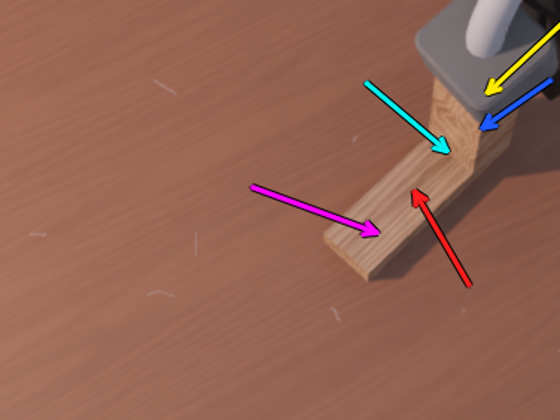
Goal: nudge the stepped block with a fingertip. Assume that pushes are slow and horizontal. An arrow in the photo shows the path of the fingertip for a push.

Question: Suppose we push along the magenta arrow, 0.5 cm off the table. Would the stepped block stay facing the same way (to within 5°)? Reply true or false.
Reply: false
